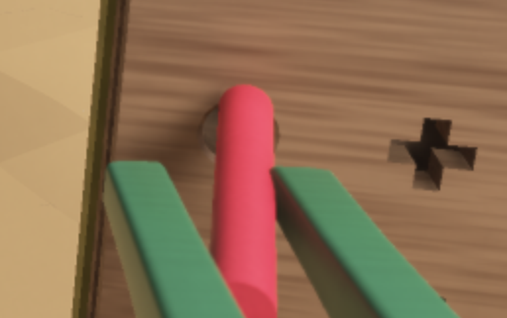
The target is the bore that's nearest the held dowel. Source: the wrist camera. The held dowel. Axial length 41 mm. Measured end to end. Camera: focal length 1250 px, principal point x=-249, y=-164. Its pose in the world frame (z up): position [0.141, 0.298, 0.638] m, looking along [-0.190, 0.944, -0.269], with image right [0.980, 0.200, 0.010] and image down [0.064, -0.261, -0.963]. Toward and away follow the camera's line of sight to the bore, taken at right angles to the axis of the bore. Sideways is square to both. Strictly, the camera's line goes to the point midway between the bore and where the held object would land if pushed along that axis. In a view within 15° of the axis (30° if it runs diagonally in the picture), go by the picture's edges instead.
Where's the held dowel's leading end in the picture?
x=245, y=107

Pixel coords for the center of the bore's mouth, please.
x=238, y=134

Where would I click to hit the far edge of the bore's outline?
x=248, y=163

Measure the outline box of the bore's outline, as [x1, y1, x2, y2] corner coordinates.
[203, 104, 273, 164]

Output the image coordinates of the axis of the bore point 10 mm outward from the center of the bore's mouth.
x=253, y=178

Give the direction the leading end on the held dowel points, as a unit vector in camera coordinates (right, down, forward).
[0.36, -0.25, 0.90]

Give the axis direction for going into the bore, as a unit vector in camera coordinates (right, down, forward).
[0.20, -0.26, 0.94]

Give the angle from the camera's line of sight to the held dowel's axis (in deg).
25.7 degrees

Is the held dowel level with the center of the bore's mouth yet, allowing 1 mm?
yes

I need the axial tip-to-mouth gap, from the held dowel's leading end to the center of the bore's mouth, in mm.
1 mm

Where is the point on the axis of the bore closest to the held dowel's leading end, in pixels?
x=239, y=137

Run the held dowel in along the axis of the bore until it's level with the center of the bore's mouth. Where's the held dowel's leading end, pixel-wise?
x=244, y=105

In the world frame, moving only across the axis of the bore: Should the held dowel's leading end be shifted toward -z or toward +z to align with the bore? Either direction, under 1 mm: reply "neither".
-z

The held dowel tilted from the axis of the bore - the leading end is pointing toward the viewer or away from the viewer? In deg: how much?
away, 4.0 degrees

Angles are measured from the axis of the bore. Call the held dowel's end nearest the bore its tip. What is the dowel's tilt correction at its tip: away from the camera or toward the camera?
The tip needs 4.0° toward the camera.

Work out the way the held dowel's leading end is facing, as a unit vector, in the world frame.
[0.17, 0.99, 0.00]

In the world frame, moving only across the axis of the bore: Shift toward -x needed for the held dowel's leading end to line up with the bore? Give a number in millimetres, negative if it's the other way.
0

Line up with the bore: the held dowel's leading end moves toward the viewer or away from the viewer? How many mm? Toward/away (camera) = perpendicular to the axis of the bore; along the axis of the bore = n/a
away, 3 mm

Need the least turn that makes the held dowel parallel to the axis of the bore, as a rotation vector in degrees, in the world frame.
[0, 0, 10]

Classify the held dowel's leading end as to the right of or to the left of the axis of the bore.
right

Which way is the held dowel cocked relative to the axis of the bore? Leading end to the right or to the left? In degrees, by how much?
right, 9.1 degrees

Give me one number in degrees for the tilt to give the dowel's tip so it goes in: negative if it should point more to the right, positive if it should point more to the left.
+9.1°
